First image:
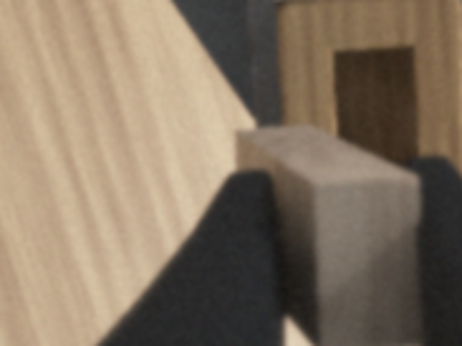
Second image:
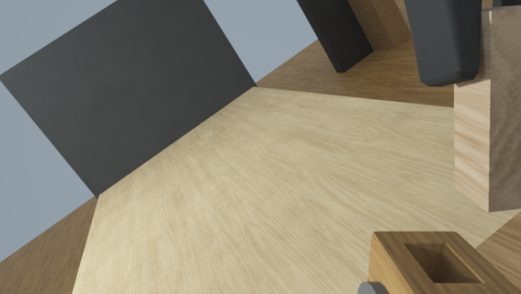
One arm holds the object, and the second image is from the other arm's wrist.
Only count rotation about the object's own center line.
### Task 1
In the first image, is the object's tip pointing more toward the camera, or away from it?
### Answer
away
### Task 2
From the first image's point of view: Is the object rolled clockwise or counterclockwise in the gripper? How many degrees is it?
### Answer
2.8° clockwise
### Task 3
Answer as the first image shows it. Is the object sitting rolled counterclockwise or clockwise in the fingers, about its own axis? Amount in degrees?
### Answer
2.8° clockwise
